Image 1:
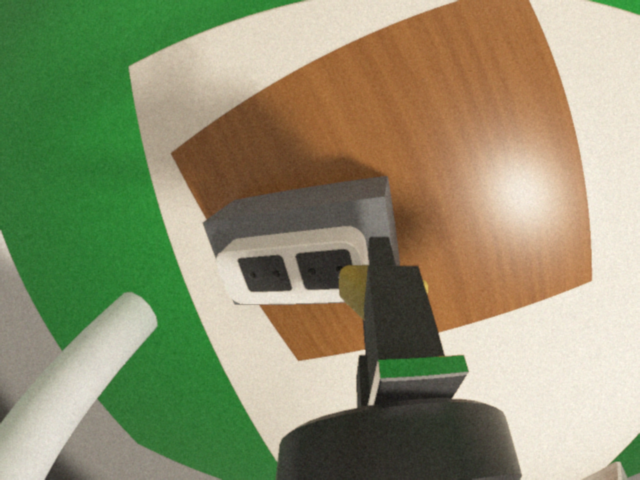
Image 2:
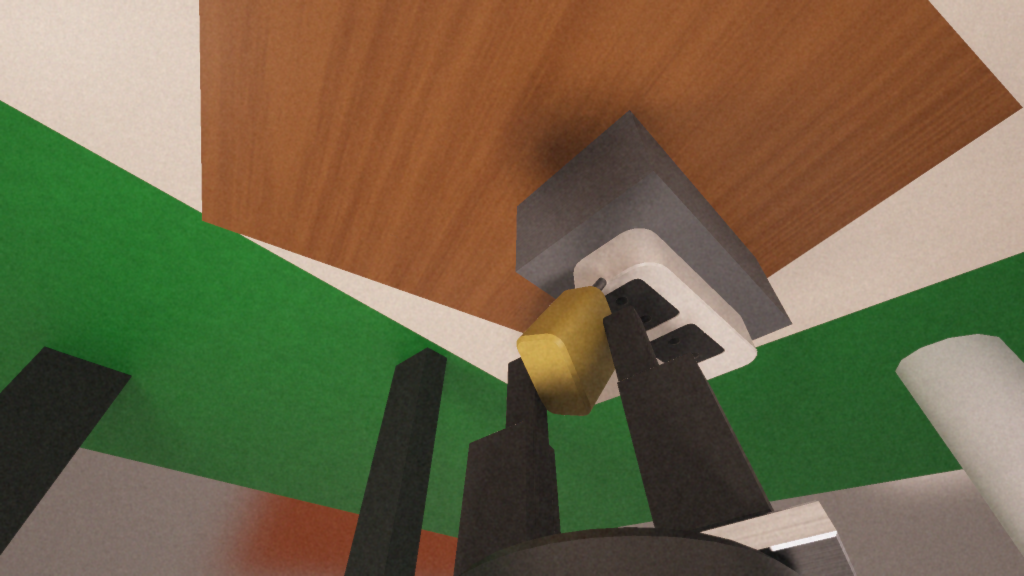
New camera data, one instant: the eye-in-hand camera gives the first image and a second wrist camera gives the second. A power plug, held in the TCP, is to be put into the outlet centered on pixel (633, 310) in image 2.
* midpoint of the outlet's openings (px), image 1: [325, 270]
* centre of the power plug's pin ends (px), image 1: [354, 273]
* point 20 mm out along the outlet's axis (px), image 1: [318, 288]
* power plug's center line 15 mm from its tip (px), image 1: [363, 279]
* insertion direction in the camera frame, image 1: [0.22, -0.43, 0.88]
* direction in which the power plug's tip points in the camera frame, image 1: [-0.29, -0.15, 0.94]
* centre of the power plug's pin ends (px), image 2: [609, 300]
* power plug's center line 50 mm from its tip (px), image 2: [559, 367]
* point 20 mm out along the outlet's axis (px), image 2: [642, 346]
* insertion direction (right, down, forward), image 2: [0.02, -0.74, 0.67]
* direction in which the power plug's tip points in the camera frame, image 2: [0.53, -0.44, 0.72]
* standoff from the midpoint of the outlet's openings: 5.6 mm
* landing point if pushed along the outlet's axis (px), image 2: [607, 291]
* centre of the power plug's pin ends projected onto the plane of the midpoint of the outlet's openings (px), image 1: [355, 268]

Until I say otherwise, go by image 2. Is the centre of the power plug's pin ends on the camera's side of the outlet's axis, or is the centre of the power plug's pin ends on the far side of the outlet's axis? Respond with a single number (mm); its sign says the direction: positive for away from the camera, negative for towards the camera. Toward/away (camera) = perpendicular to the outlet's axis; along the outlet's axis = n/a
-17.2

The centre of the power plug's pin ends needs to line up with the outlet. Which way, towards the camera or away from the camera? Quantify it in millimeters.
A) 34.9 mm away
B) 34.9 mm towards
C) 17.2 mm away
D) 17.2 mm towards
C

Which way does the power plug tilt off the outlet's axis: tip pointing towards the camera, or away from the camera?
away

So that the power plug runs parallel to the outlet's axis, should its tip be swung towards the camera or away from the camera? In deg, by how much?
towards, 25°

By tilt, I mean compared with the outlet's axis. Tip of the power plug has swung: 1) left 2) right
2

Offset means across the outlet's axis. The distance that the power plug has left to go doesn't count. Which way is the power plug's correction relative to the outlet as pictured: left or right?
Right

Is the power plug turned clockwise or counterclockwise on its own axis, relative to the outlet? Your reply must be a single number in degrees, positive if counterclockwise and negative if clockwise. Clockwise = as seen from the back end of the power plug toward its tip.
-14

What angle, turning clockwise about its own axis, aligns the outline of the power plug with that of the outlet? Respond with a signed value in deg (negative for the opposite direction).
-14

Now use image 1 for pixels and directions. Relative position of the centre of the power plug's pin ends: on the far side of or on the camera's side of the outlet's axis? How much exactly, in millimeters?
camera's side, 9.5 mm

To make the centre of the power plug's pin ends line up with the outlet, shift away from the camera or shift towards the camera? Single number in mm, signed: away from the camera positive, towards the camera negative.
9.5
